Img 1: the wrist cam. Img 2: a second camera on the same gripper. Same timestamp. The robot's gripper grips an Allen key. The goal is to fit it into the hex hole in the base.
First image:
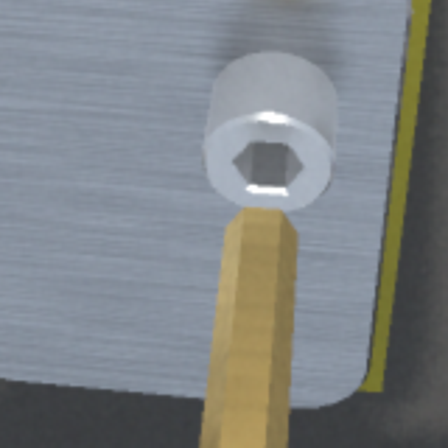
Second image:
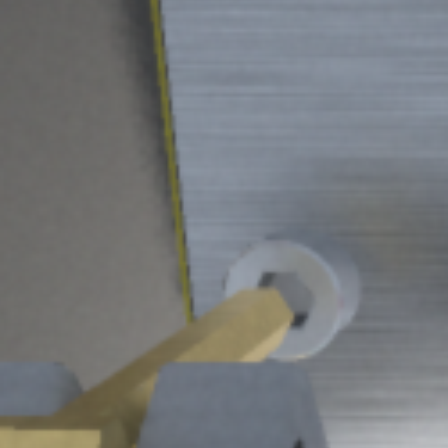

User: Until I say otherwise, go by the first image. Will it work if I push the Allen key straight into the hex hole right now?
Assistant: Yes. It's lined up and straight, so push it straight in.
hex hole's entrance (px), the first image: (268, 167)
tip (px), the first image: (262, 227)
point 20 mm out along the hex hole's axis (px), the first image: (246, 395)
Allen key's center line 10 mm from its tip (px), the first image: (252, 342)
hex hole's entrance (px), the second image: (281, 301)
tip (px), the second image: (263, 315)
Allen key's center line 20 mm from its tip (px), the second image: (186, 372)
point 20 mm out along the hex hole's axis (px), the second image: (213, 353)
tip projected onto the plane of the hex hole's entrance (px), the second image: (281, 301)
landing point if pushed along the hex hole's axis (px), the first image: (267, 167)
